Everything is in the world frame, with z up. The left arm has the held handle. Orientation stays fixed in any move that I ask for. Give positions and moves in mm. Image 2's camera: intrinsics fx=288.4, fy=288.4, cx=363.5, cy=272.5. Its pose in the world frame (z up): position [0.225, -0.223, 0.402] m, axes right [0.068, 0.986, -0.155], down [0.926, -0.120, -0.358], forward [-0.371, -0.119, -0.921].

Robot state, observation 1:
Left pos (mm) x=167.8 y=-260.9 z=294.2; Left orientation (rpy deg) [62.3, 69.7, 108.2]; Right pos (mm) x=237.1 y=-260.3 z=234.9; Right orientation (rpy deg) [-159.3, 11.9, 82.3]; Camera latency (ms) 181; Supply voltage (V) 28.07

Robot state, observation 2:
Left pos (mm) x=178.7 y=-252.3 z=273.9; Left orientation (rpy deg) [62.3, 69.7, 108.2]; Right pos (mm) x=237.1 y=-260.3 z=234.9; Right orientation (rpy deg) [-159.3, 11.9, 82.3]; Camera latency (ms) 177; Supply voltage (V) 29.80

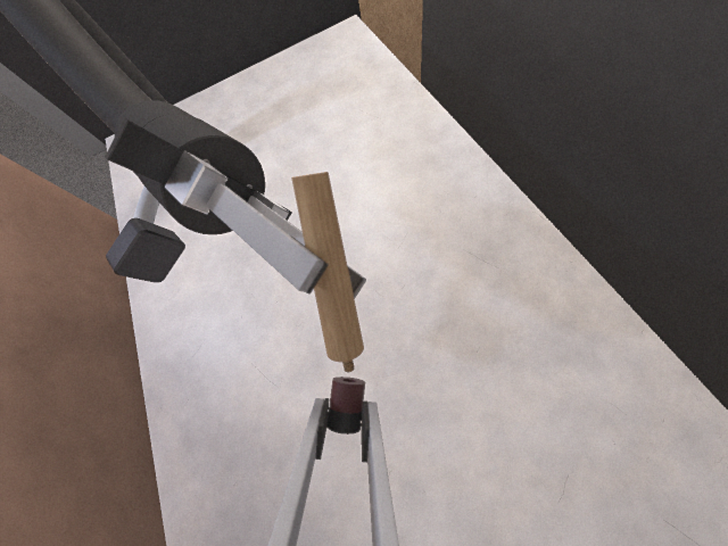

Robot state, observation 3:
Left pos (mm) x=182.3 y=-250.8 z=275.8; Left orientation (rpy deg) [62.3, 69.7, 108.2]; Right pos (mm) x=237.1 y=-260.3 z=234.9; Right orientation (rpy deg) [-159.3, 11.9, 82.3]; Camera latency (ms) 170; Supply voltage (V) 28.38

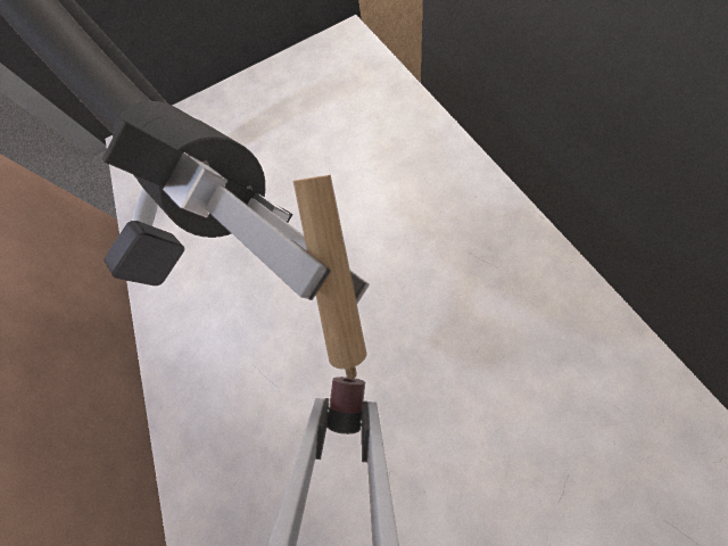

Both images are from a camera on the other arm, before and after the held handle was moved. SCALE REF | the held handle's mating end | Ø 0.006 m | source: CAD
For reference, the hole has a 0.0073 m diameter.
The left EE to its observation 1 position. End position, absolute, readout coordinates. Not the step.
x=167.8 y=-260.9 z=294.2
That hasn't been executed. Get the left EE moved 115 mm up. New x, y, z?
x=182.3 y=-250.8 z=390.8
